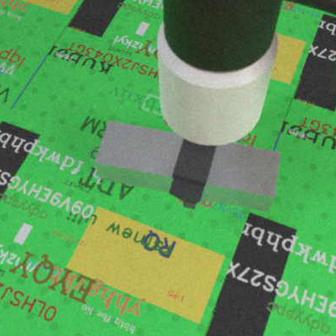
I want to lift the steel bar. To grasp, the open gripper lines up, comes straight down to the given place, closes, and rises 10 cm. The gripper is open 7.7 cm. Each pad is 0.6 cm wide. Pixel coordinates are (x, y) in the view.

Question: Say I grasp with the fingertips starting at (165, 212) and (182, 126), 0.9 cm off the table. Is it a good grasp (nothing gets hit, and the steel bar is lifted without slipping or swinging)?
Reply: Yes
